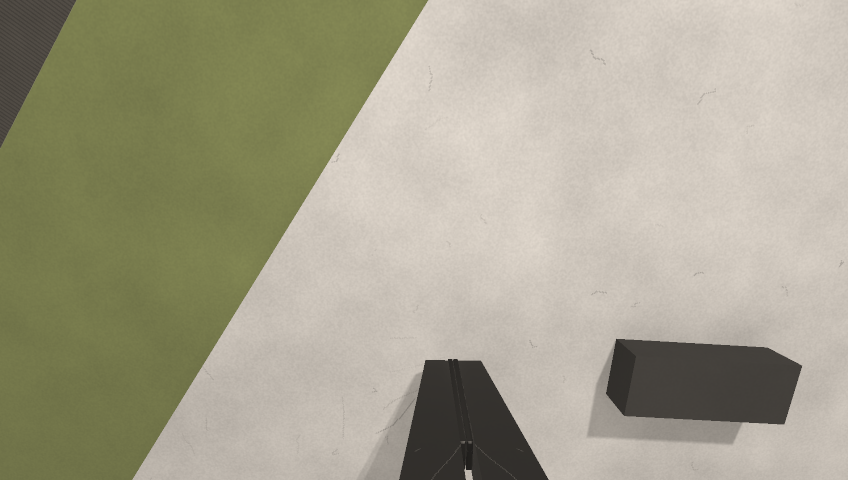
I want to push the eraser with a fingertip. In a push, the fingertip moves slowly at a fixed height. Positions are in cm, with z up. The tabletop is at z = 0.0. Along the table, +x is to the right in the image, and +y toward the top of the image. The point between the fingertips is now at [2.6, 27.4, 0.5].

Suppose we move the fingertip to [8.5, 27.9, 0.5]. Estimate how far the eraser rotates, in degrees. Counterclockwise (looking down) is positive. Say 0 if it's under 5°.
-7
